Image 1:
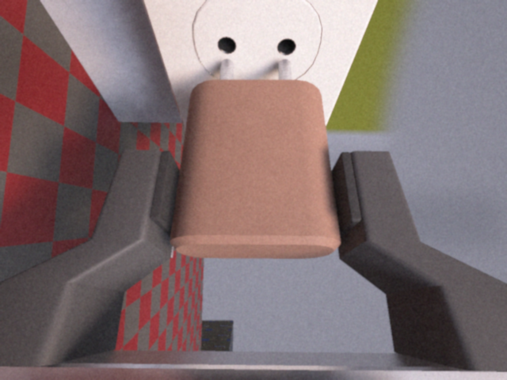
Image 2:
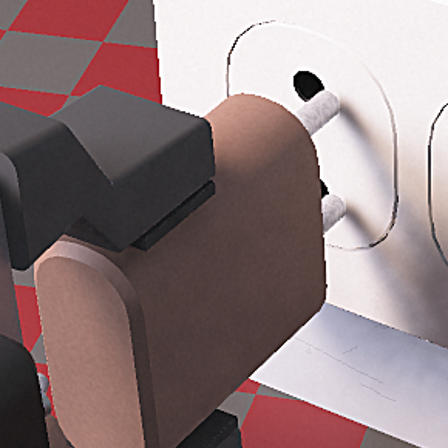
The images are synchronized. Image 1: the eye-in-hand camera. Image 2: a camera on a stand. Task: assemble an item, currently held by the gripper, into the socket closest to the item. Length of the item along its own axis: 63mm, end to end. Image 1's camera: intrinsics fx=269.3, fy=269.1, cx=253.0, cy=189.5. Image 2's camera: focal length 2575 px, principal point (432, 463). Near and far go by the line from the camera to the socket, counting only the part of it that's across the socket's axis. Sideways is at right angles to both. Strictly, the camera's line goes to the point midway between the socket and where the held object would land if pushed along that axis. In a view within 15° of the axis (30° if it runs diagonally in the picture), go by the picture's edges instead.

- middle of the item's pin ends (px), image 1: (256, 63)
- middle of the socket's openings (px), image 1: (256, 46)
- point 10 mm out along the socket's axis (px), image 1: (256, 68)
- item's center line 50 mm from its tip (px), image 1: (255, 202)
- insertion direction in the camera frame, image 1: [0.01, -0.90, 0.43]
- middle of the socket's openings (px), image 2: (311, 139)
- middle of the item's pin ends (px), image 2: (333, 153)
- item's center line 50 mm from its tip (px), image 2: (144, 319)
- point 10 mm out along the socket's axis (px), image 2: (275, 169)
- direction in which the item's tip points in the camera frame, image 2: [0.52, -0.56, 0.65]
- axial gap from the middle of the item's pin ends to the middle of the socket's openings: 1.4 mm
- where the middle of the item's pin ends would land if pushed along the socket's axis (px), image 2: (338, 149)
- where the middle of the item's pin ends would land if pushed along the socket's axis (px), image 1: (256, 60)
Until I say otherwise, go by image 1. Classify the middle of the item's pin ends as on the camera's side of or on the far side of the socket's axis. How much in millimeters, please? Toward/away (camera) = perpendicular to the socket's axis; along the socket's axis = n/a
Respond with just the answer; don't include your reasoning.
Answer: far side, 5.1 mm
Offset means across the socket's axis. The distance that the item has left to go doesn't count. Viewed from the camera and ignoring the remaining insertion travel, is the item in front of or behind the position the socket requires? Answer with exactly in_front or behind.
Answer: behind
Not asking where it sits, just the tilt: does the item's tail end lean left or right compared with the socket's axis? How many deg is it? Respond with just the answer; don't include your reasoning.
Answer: 0 degrees
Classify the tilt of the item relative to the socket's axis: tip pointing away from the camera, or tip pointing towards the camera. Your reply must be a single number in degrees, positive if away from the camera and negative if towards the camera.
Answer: -1
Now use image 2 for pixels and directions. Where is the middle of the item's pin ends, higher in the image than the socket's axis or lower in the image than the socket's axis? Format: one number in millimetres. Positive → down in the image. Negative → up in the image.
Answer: 3.9
